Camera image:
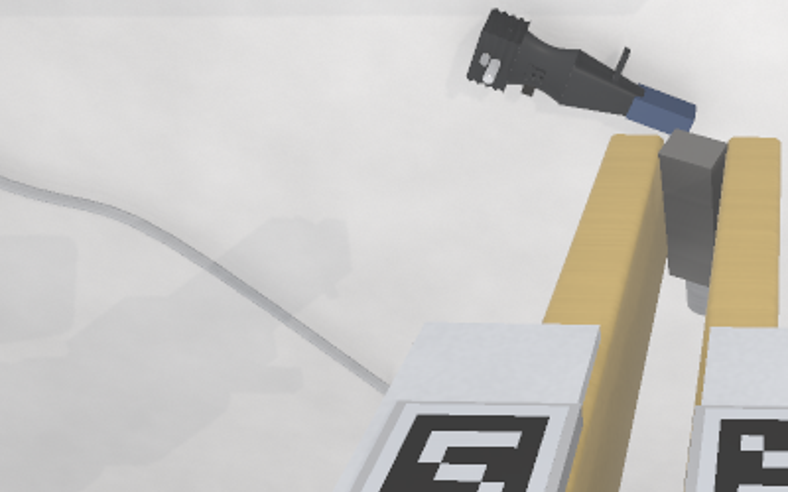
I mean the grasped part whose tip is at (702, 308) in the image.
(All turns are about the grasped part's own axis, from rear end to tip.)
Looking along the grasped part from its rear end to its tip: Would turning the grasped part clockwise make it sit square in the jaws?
No

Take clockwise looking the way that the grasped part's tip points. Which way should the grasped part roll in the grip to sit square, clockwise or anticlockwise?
Anticlockwise
